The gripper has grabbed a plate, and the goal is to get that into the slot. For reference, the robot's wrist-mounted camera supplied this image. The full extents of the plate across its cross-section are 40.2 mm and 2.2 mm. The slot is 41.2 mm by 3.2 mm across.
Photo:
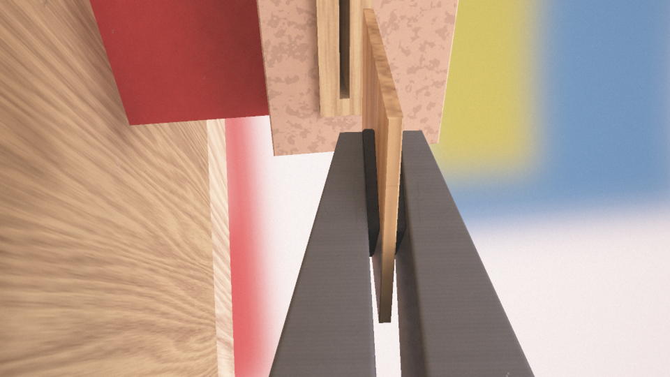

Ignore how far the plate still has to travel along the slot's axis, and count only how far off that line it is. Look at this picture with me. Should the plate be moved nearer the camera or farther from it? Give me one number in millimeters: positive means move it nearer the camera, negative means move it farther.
-2.8 mm

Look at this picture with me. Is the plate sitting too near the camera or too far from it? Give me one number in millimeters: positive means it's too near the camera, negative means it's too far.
+2.8 mm

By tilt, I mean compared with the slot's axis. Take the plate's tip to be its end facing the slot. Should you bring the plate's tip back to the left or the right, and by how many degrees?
The left, 4°

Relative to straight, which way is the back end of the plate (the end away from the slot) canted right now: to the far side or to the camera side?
Camera side

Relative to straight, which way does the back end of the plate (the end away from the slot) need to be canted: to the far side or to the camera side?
Far side
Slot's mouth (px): (344, 39)
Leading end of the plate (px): (366, 93)
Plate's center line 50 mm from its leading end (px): (386, 218)
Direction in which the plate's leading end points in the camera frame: [-0.01, -0.56, 0.83]
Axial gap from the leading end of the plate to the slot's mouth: 38.4 mm
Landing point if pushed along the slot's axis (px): (345, 29)
